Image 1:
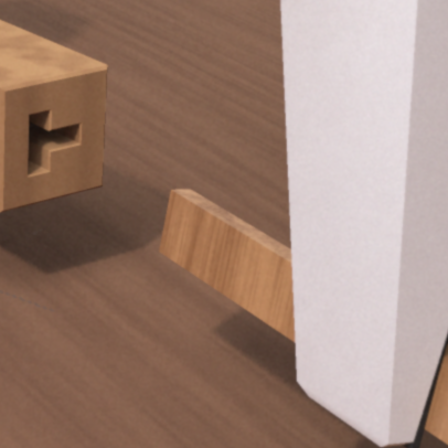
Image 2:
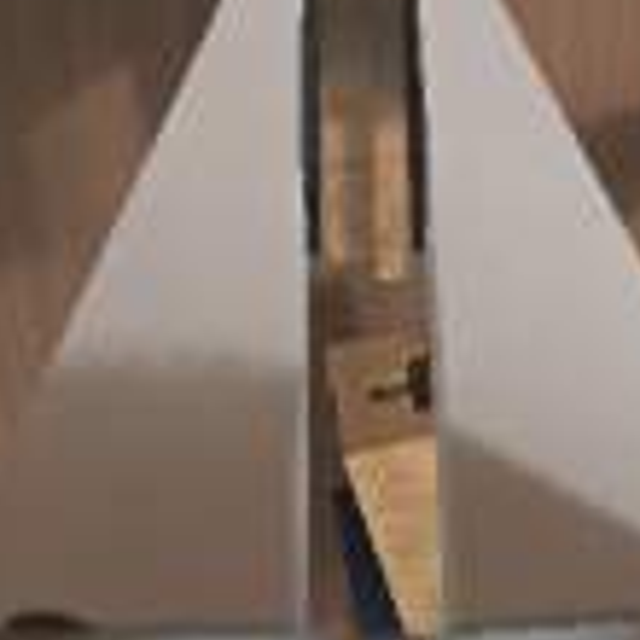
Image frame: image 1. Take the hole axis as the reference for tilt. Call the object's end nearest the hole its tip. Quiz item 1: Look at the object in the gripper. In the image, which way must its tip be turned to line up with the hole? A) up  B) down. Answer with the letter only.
B
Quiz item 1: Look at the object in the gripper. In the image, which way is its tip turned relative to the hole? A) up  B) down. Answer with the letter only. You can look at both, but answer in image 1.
A
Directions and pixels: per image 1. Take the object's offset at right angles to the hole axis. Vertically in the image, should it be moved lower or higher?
Higher
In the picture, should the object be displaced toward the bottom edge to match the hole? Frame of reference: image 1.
No
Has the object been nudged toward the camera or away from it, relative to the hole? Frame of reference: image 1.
Away from it
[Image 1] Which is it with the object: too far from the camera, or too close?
Too far from the camera, 1 mm.
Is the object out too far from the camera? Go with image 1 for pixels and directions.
Yes
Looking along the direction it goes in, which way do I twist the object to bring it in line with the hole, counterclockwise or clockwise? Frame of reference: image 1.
Twist it 9° counterclockwise.
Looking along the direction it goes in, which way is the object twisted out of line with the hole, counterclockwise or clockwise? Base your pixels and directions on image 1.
It's twisted 9° clockwise out of line.
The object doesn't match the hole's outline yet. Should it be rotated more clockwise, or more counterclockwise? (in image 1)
It should be rotated more counterclockwise.
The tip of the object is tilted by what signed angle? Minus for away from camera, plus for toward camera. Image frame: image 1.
-7°
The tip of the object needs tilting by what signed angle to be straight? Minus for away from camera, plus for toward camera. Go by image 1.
+7°
